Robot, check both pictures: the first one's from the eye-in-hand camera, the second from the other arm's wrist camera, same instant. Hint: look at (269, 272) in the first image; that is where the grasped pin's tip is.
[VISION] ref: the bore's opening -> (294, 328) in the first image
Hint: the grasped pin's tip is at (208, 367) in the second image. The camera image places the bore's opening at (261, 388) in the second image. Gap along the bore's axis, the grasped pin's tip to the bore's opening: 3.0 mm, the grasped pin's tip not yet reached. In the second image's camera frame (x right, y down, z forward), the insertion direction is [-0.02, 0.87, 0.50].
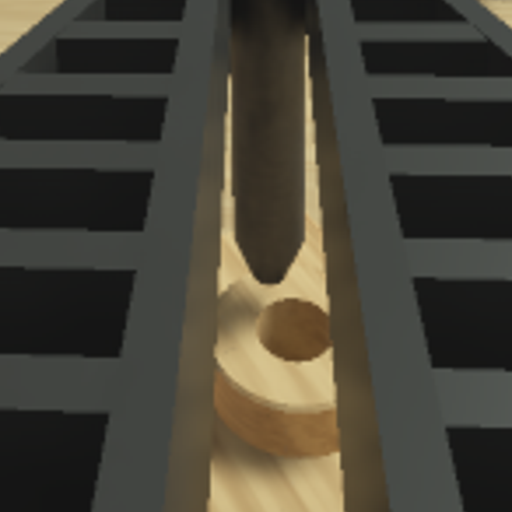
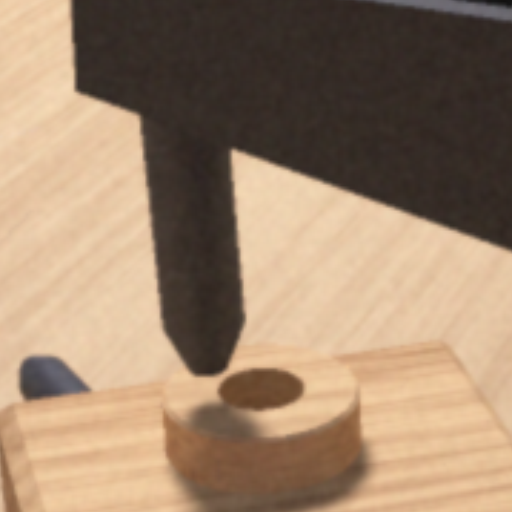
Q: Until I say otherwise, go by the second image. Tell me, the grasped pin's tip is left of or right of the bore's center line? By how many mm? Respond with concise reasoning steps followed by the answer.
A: Leading end at (208, 367), bore at (261, 388)
Gap along the axis ≈ 3.0 mm
Pushed straight in, it lands at (209, 396)
Its miss has a component of 51.9 px left
Scale that way ≈ 11.14 px/mm
Offset = 51.9 / 11.14 = 4.7 mm
Answer: left, 4.7 mm

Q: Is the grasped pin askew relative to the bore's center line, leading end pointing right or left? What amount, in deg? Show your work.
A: Leading end at (208, 367)
20 mm back along its center line: (187, 158)
If it were straight, that would be at (196, 159)
The difference has a component of 8.6 px left
At about 11.89 px/mm, that's 8.6 / 11.89 = 0.7 mm
Its top leans asin(0.7 / 20) = 2° that way, so its leading end points right
Answer: right, 2°

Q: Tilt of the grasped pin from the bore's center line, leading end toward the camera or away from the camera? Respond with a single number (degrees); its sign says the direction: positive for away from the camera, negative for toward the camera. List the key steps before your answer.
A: If it were straight, the grasped pin would be seen about 61° from end-on
It's seen about 63° from end-on
Its top leans 63 - 61 = 2° away from the camera, so its leading end points toward the camera
Answer: -2

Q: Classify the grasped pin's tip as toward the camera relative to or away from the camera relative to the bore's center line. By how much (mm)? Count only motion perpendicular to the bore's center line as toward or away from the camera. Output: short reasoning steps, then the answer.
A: The second image: leading end at (208, 367), bore at (261, 388)
The first image: leading end at (269, 272), bore at (294, 328)
Let g be the gap along the axis, d the offset away from the second image's camera, and s the offset to the right in the second image
s ≈ -4.7 mm
In the second image it looks 2.1 mm out along the axis: 0.87 g + 0.49 d + 0.01 s = 2.1
In the first image it looks -2.6 mm across the axis (right is positive): 0.93 d + 0.37 s = -2.6
Solving: g = 3.0 mm, d = -0.9 mm
Answer: toward, 0.9 mm
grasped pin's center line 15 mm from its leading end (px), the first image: (268, 142)
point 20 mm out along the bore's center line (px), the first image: (293, 154)
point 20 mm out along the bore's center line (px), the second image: (252, 185)
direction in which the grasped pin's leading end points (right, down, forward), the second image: [0.02, 0.87, 0.49]
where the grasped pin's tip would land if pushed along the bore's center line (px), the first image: (269, 296)

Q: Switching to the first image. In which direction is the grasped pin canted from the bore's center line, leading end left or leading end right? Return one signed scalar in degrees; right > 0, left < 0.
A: 0
